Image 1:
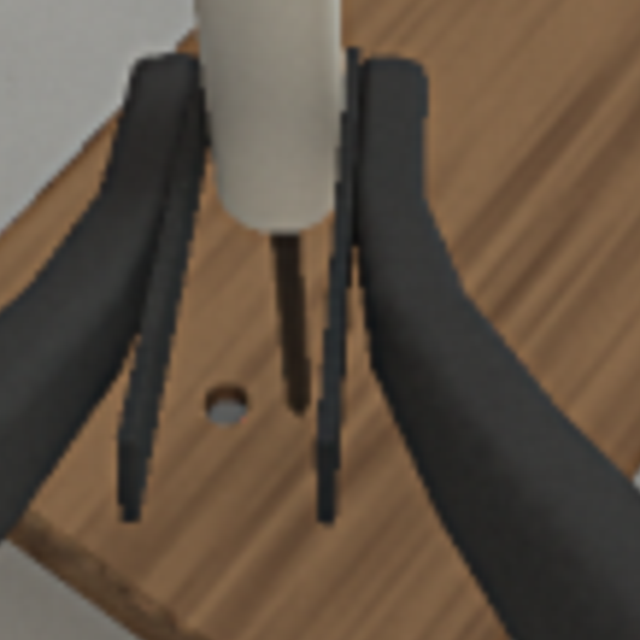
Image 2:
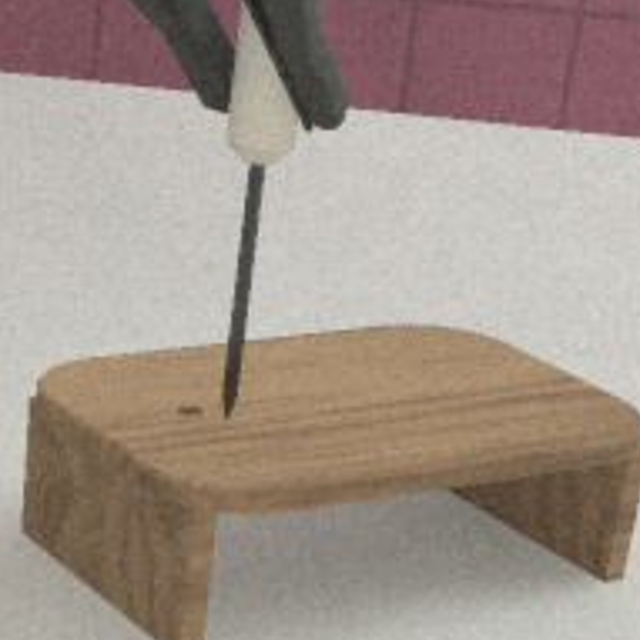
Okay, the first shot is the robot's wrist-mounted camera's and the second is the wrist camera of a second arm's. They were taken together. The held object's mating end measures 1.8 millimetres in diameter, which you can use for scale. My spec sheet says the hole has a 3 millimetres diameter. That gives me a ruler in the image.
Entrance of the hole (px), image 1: (224, 404)
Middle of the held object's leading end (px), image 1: (300, 417)
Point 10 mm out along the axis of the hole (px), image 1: (215, 341)
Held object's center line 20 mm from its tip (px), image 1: (288, 274)
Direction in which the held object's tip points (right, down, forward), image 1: [-0.03, 0.54, 0.84]
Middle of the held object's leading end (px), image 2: (226, 420)
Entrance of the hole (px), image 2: (189, 410)
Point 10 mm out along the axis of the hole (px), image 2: (197, 327)
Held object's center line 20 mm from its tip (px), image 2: (247, 248)
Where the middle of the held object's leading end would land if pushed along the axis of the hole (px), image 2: (226, 421)
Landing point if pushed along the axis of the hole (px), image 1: (300, 418)

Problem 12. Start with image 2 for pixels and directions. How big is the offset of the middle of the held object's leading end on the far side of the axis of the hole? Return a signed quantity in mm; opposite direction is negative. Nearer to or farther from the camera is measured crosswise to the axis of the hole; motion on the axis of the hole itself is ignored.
-2.7

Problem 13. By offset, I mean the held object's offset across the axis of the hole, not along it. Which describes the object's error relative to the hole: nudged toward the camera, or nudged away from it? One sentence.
It's nudged toward the camera.

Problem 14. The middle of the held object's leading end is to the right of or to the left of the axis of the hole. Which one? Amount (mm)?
4.5 mm right

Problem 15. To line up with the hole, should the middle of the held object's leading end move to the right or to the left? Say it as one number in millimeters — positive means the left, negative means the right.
4.5

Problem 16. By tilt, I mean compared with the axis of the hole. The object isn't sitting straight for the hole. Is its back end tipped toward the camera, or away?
Away

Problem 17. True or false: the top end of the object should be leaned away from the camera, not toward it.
False
